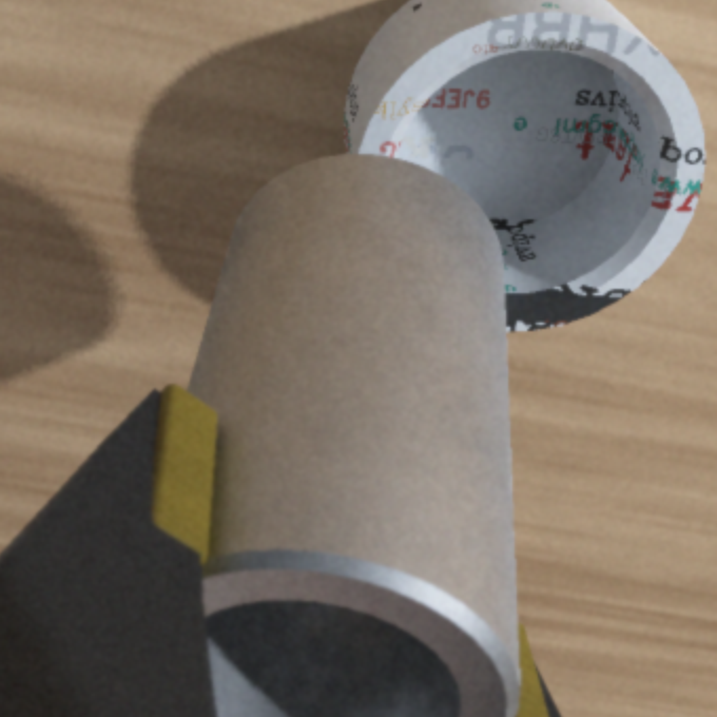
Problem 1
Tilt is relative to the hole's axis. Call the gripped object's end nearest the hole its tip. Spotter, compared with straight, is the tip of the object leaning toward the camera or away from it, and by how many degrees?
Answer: Toward the camera, 6°
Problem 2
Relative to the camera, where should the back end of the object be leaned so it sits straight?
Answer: Toward the camera
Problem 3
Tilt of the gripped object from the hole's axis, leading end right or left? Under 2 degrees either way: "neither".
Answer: right
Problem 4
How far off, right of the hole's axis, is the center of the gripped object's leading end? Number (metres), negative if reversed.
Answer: -0.027
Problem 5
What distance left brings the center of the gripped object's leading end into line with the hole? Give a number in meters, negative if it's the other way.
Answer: -0.027
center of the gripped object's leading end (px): (363, 270)
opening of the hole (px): (528, 183)
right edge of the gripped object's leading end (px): (499, 244)
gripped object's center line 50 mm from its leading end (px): (329, 548)
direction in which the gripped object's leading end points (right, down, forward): [0.14, -0.59, 0.79]
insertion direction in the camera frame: [0.00, -0.46, 0.89]
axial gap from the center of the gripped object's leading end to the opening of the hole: 0.014 m
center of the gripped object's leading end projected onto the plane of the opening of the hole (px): (357, 226)
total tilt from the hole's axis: 12 degrees
